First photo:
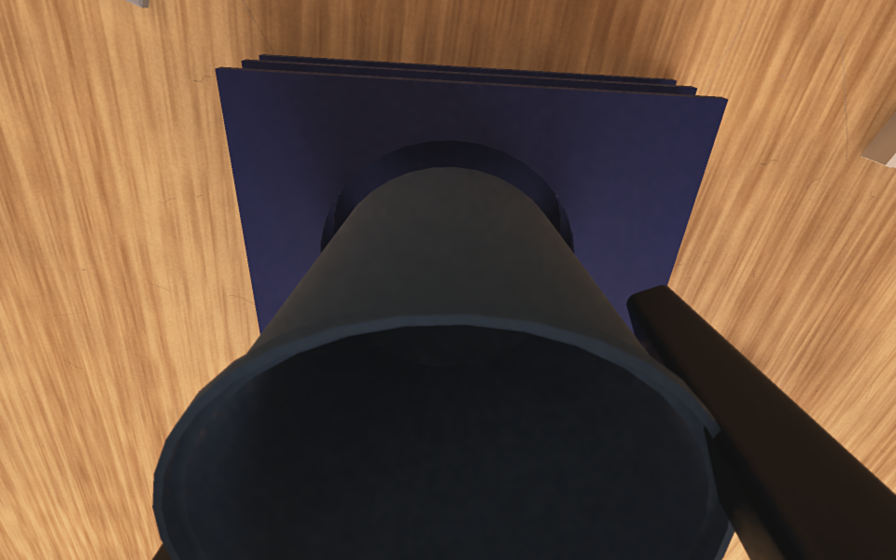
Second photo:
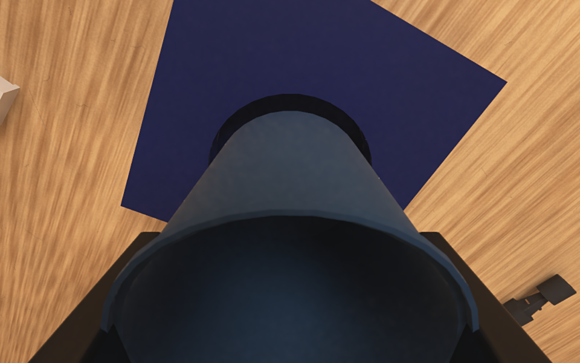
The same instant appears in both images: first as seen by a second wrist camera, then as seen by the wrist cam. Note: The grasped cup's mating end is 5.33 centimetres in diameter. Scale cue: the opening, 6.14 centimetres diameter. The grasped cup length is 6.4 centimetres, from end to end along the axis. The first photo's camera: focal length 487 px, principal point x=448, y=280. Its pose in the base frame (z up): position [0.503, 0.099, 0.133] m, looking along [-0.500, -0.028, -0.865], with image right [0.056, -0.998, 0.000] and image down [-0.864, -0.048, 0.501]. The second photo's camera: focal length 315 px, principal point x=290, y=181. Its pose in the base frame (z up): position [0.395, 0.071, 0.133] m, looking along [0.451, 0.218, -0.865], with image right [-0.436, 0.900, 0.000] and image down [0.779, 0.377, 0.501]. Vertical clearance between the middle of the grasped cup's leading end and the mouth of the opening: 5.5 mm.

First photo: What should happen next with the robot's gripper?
It's lined up and straight, so slide it straight in.
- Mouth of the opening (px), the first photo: x=447, y=267
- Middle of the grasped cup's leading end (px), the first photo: x=447, y=278
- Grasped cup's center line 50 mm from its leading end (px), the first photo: x=446, y=451
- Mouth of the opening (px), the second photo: x=289, y=175
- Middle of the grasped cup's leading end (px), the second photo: x=289, y=182
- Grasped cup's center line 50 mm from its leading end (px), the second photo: x=289, y=295
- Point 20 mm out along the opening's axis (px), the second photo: x=289, y=205
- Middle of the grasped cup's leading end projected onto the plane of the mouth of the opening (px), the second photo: x=289, y=175
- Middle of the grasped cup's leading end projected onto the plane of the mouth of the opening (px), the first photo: x=447, y=267
